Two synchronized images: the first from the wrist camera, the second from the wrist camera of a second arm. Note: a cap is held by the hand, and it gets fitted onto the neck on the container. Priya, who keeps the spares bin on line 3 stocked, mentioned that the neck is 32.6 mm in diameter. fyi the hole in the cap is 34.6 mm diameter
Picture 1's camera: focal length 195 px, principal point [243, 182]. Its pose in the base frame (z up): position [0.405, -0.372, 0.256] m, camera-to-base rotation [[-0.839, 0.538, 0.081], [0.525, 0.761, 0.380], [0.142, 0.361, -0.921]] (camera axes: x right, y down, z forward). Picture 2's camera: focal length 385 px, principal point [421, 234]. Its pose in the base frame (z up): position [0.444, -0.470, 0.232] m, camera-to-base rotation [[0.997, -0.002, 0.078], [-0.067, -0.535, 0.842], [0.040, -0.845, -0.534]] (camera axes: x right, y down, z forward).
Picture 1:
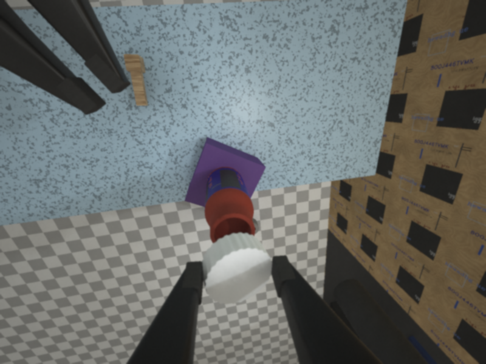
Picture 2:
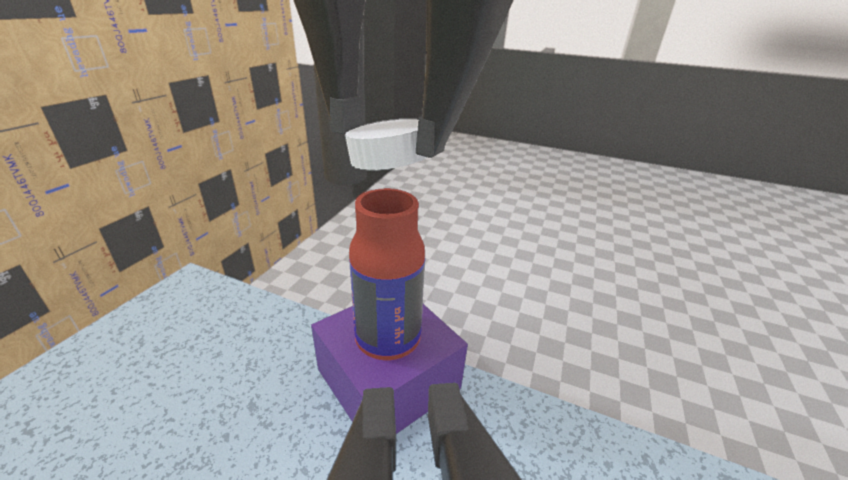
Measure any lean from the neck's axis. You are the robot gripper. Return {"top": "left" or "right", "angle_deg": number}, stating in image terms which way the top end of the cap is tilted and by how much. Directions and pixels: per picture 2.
{"top": "left", "angle_deg": 9}

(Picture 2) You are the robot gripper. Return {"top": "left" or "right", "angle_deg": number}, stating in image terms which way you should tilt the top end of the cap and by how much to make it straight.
{"top": "right", "angle_deg": 9}

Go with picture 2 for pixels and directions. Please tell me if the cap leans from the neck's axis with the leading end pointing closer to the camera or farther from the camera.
closer
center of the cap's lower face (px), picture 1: [233, 259]
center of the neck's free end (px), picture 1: [232, 233]
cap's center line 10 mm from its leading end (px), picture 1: [238, 272]
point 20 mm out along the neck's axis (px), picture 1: [236, 253]
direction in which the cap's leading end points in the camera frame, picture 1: [-0.32, -0.36, 0.88]
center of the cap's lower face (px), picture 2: [391, 157]
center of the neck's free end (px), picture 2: [387, 201]
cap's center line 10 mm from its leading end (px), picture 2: [388, 136]
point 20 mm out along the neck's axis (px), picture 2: [386, 164]
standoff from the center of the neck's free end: 23.8 mm
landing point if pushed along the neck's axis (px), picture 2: [391, 201]
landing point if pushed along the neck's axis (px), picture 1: [230, 235]

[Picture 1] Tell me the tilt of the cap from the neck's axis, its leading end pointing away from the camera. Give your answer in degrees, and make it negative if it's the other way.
-2

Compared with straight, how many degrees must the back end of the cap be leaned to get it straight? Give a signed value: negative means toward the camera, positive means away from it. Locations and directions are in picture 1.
-2°

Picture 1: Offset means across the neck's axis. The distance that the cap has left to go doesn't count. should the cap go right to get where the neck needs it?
yes

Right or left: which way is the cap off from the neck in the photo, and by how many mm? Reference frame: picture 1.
Left, 2.0 mm
